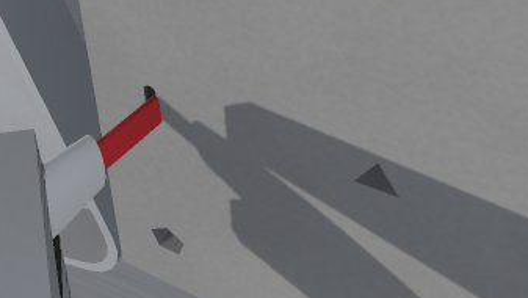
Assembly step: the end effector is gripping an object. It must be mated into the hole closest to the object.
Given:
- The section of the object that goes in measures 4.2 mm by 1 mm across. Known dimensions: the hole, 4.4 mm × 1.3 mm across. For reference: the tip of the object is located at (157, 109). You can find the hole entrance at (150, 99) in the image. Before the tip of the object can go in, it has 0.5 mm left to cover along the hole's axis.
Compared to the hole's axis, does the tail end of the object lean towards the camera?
yes
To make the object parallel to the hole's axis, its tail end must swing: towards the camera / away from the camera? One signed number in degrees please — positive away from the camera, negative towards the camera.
3
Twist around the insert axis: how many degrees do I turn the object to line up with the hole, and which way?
9°, clockwise
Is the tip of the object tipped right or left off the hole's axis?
right
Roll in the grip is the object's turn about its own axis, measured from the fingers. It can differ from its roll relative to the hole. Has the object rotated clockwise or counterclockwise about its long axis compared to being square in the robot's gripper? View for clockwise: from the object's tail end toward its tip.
counterclockwise
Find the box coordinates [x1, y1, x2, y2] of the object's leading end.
[152, 95, 162, 122]
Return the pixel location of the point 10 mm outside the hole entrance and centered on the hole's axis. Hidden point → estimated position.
(111, 151)
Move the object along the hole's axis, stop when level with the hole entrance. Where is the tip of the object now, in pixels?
(159, 106)
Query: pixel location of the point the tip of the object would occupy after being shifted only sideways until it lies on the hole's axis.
(148, 102)
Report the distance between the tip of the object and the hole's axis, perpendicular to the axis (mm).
1.4 mm
